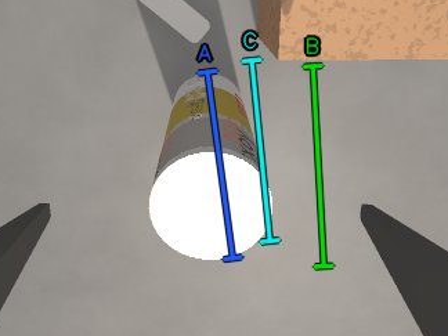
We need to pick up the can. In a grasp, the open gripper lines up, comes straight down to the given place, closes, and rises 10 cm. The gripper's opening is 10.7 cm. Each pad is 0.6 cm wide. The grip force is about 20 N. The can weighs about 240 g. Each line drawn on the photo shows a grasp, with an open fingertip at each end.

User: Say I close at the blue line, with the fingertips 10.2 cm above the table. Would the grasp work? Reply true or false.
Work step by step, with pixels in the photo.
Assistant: Open fingertips: [207, 72] and [232, 258]
Way in: clear.
The fingers overlap it by 3.2 cm from their tips.
Width at the pads: 5.2 cm
Once gripped, the pads press on it head-on.
Weight: about 240 g
Center of mass: [208, 141], 0.6 cm horizontally from the middle of where it's gripped
The pads can hold that.
Answer: true
